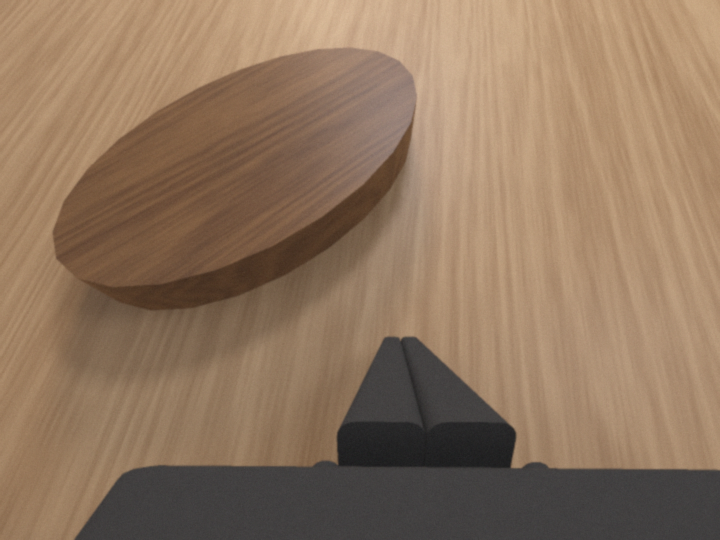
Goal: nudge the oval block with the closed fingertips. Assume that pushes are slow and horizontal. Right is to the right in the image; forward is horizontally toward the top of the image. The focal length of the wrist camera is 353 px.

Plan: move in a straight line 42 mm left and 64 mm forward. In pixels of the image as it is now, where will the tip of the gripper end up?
(286, 195)

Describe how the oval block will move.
It slides along with almost no turn.

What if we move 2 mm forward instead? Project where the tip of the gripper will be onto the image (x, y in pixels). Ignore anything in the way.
(399, 350)

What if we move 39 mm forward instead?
(394, 249)
